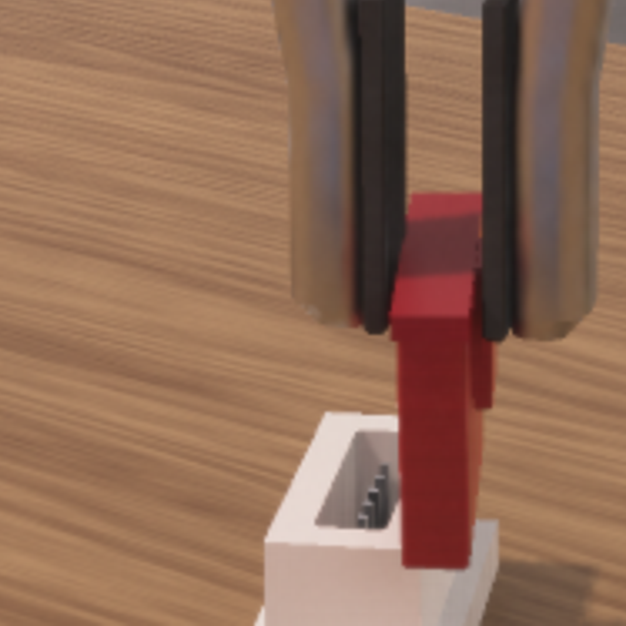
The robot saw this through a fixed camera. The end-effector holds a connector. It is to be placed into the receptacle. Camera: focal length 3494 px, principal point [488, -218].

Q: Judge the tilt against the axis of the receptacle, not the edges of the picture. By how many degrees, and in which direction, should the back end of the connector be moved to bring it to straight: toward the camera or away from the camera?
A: 7.2°, away from the camera
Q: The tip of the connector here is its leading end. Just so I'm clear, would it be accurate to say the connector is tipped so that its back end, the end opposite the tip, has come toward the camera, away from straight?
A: Yes
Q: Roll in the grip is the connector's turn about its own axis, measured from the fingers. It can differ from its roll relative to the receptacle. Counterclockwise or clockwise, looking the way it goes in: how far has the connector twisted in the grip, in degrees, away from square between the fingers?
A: counterclockwise, 7.4 degrees
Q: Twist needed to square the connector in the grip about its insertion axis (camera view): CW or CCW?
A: CW
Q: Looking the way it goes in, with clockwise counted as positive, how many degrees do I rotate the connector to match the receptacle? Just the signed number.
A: +4.9
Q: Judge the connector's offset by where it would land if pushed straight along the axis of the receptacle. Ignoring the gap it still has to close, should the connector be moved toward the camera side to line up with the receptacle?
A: No
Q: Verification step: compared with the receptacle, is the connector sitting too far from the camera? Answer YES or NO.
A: NO
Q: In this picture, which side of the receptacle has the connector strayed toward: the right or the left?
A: It has strayed toward the right.
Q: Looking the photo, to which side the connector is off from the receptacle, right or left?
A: Right
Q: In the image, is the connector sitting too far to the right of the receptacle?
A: Yes
